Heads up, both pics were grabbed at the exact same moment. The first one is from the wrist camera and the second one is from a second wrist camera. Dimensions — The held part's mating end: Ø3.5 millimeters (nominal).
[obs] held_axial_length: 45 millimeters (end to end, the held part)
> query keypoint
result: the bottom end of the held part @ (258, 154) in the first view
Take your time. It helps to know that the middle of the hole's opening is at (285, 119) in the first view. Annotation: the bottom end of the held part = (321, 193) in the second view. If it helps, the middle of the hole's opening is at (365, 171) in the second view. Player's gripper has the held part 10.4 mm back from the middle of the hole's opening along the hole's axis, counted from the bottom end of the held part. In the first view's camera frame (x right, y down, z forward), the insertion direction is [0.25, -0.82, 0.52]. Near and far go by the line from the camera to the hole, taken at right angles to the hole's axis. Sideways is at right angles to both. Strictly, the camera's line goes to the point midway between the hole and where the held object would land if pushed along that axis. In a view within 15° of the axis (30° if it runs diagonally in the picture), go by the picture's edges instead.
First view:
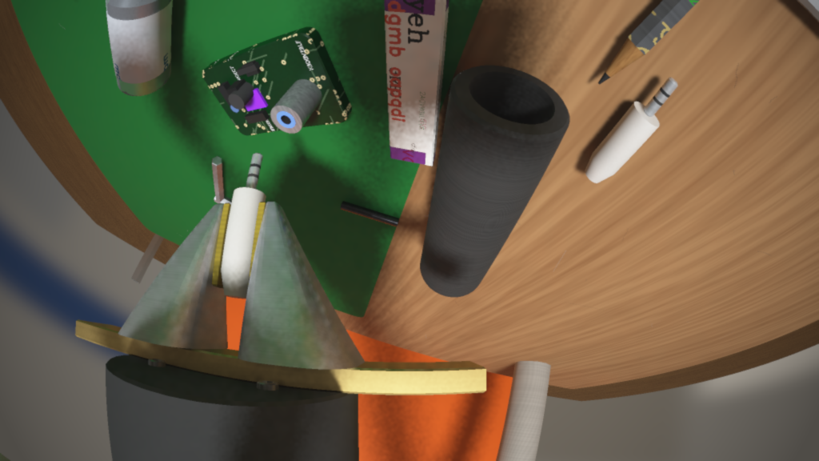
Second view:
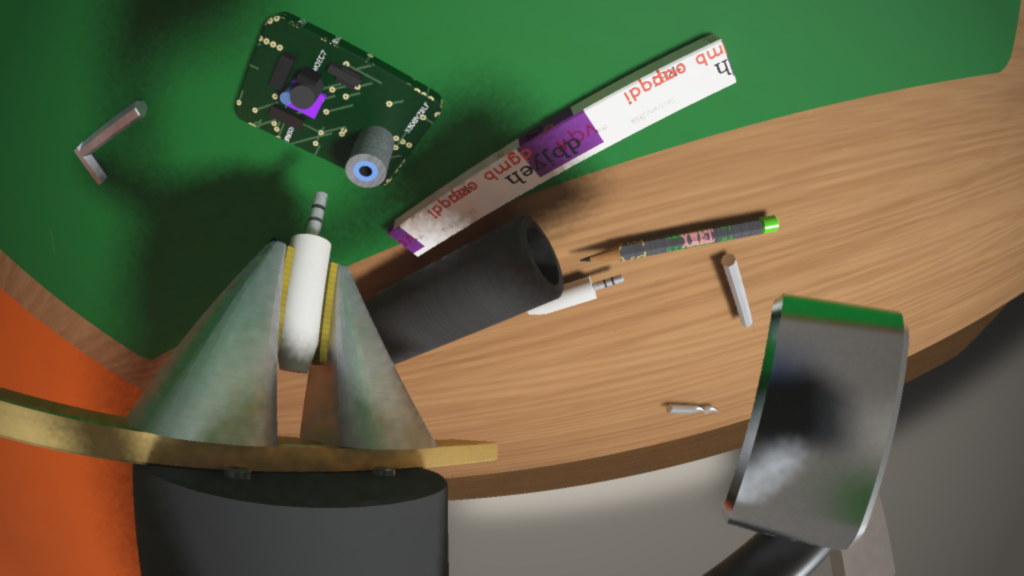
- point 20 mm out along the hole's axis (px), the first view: (253, 165)
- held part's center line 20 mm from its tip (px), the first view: (246, 213)
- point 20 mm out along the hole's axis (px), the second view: (349, 220)
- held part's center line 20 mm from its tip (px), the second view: (306, 266)
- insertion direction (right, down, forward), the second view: [-0.06, -0.79, 0.61]
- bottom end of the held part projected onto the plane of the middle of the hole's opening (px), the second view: (331, 169)
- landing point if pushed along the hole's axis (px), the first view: (273, 133)
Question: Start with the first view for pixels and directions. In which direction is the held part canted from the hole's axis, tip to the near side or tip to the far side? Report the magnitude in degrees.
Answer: 1° to the near side
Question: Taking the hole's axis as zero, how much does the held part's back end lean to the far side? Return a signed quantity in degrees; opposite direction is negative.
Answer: +1
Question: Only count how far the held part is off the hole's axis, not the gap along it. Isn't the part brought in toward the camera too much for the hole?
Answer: No
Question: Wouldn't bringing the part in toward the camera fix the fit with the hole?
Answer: Yes
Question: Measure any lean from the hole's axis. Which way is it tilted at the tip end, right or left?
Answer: left
